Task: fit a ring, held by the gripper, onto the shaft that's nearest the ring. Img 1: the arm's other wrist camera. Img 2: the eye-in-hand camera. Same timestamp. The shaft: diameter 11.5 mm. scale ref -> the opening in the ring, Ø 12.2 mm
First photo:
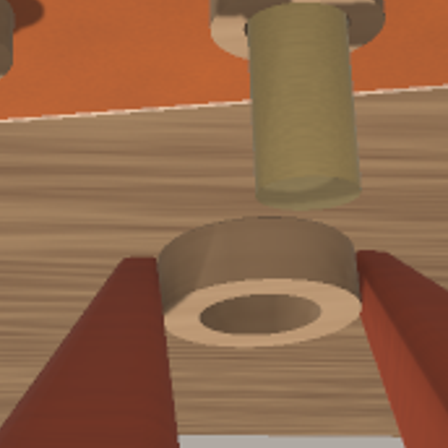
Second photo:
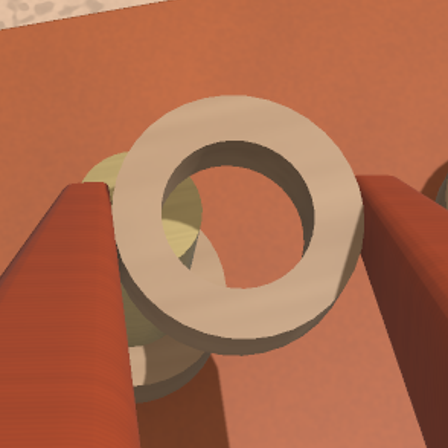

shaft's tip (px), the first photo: [308, 193]
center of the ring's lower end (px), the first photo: [254, 255]
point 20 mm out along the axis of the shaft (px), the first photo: [320, 377]
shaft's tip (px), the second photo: [138, 209]
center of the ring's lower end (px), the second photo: [230, 235]
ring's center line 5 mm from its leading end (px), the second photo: [236, 218]
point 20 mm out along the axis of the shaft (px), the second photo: [152, 109]
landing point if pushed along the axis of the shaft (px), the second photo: [219, 273]
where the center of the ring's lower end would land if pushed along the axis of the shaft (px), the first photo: [250, 174]

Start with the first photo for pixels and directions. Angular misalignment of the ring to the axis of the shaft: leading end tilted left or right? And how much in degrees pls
2 deg left

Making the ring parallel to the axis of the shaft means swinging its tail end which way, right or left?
left

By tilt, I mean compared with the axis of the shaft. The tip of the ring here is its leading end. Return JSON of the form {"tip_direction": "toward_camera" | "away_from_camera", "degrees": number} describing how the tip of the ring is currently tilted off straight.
{"tip_direction": "away_from_camera", "degrees": 6}

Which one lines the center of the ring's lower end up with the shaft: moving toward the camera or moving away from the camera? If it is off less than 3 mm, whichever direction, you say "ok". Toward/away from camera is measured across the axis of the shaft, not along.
away

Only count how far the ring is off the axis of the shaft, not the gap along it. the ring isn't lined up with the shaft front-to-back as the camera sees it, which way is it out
forward, toward the camera

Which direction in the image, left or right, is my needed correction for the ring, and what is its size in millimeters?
Right, 6.0 mm

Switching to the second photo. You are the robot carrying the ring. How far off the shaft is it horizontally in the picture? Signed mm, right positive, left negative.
+8.2 mm
